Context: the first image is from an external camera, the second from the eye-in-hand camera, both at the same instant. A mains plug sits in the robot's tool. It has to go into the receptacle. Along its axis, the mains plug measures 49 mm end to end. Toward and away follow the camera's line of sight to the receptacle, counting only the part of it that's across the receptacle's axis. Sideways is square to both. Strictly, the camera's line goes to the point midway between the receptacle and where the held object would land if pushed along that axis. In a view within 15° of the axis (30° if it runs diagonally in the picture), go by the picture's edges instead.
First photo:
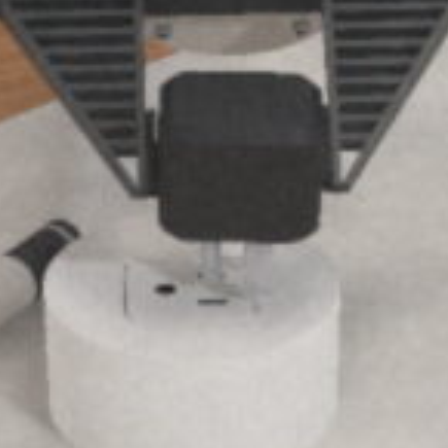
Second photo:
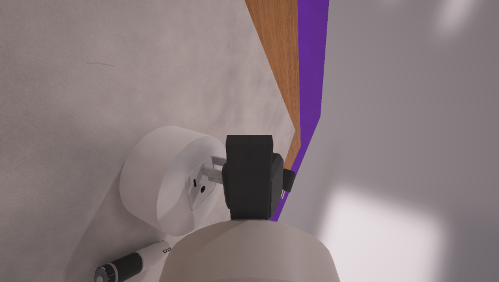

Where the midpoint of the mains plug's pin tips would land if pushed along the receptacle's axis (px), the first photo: (235, 295)
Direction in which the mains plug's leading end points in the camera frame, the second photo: [-0.92, -0.17, 0.36]
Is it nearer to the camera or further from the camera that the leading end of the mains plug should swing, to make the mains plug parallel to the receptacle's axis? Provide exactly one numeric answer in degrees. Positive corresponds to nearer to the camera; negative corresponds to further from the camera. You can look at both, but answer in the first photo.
6
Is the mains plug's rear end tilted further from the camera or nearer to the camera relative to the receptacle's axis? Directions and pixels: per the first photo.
Nearer
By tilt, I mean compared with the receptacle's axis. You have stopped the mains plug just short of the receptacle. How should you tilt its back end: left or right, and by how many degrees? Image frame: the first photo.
Left, 2°
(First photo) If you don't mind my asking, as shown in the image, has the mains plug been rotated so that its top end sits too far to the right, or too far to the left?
Its top end sits 2° too far to the right.
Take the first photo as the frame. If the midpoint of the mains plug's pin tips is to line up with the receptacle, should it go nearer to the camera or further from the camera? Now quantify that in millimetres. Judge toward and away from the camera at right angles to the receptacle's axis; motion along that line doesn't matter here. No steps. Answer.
3.1 mm further
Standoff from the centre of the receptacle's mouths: 4.6 mm
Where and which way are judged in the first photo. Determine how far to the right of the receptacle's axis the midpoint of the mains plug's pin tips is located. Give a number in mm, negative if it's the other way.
10.8
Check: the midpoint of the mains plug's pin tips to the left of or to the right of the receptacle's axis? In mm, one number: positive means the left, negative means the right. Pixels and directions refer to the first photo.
-10.8
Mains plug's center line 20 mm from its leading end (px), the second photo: (234, 177)
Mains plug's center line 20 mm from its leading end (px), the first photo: (238, 208)
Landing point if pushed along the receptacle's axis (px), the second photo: (202, 168)
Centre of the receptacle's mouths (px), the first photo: (190, 288)
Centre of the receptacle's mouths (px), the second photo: (201, 183)
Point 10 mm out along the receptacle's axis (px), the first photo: (189, 252)
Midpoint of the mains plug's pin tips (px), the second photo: (208, 170)
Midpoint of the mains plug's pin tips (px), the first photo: (235, 278)
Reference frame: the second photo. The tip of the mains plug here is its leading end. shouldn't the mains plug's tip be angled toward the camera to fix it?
no
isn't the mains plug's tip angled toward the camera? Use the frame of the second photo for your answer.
yes
